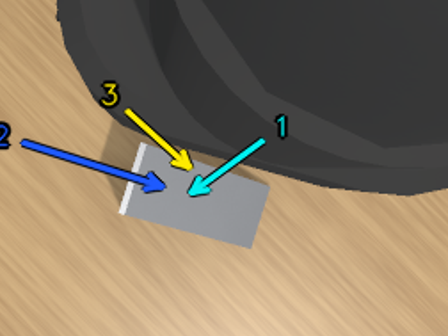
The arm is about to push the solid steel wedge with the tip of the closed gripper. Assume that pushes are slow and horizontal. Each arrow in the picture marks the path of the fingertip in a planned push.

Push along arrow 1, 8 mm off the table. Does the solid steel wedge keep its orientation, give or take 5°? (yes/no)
no
